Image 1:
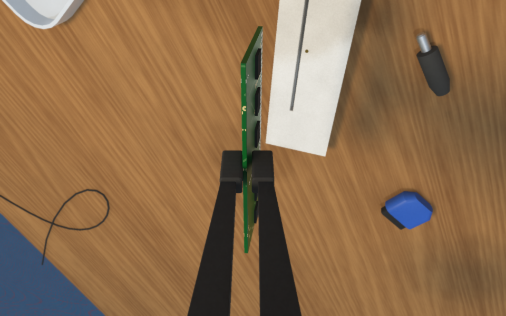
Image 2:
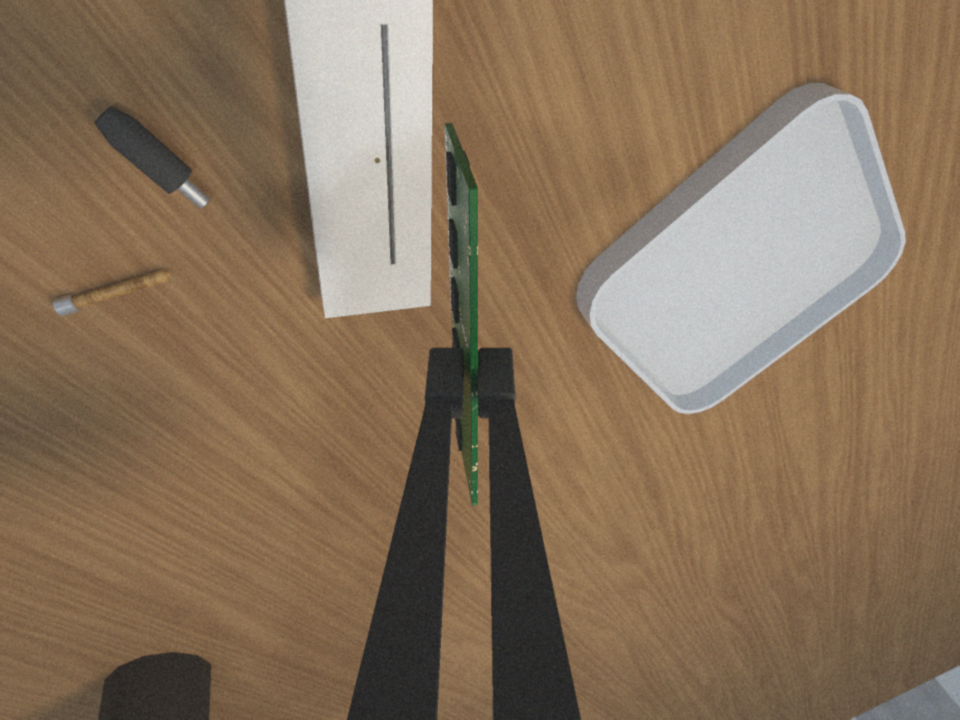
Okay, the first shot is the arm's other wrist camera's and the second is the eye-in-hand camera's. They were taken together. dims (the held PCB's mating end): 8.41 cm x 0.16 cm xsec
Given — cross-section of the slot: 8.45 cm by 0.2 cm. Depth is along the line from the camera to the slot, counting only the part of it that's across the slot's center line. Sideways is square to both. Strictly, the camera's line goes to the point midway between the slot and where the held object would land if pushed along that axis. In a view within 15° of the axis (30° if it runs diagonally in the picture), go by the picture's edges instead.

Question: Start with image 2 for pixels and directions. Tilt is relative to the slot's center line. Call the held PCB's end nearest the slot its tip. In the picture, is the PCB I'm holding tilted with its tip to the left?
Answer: No

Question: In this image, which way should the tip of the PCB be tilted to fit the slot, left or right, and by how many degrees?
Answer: Left, 6 degrees

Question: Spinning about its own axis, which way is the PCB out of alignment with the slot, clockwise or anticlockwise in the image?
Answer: It's out anticlockwise.

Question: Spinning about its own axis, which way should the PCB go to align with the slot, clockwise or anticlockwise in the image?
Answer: It should go clockwise.

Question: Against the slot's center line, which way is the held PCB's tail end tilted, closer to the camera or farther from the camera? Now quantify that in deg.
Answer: 2° closer

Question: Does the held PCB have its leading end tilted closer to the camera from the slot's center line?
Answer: no

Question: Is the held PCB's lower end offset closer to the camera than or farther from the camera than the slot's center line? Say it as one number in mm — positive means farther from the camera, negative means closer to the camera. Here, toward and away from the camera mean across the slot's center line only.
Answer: 0.2

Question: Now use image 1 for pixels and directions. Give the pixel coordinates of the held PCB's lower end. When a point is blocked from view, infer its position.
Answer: (259, 128)

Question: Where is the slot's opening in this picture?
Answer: (299, 49)

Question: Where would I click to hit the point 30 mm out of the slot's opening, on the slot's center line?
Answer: (289, 70)

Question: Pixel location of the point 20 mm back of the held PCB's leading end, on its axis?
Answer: (250, 157)

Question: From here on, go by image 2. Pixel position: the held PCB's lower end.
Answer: (453, 296)

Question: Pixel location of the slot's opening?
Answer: (389, 159)

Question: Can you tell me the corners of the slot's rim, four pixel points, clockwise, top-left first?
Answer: (381, 30), (387, 30), (395, 260), (390, 261)

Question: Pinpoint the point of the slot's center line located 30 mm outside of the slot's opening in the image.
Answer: (406, 195)

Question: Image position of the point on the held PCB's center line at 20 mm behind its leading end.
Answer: (466, 346)

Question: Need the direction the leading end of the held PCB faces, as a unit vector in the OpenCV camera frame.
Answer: [-0.17, -0.63, 0.75]

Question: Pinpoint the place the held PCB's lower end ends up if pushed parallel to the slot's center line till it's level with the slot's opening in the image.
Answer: (389, 160)

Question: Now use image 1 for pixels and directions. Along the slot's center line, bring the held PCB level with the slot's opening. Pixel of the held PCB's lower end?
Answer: (299, 49)
